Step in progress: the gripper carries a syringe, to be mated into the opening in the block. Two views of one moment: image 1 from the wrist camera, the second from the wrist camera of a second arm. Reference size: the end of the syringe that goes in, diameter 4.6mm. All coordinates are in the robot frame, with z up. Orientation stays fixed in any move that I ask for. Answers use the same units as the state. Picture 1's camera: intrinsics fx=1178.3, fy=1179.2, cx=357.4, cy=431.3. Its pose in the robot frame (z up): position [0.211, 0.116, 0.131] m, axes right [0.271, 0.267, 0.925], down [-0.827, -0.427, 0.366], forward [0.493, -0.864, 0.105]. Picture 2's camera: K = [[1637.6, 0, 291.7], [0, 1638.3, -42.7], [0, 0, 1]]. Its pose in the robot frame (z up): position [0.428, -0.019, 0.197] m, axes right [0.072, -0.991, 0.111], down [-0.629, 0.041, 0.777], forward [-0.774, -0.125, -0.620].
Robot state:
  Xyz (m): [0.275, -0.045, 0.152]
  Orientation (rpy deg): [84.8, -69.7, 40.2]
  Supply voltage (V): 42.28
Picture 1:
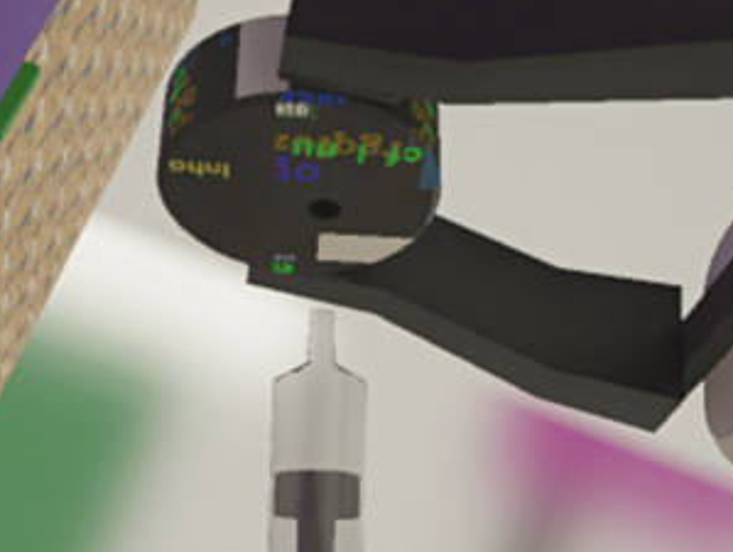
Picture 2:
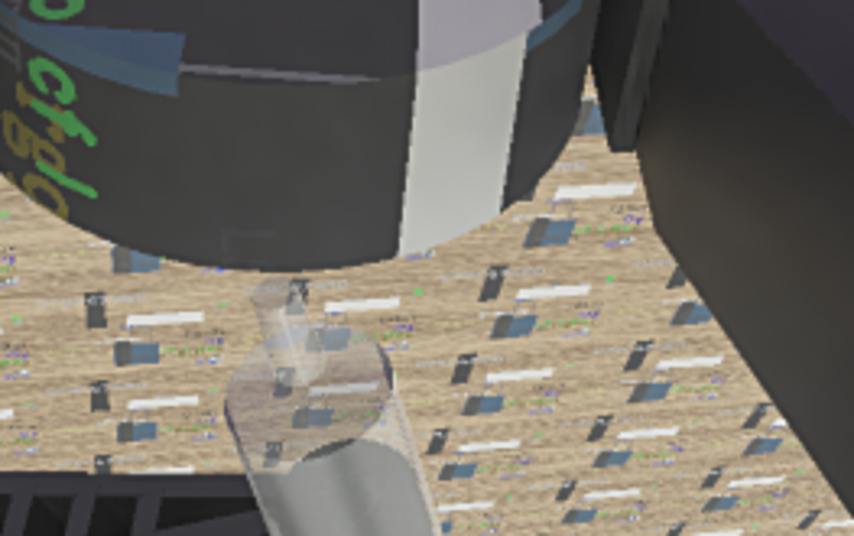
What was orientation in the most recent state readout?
[84.8, -69.7, 40.2]
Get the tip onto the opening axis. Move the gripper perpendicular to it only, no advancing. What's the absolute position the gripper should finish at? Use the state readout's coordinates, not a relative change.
[0.275, -0.047, 0.152]
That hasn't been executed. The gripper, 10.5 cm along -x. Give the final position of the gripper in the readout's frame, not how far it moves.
[0.170, -0.045, 0.152]
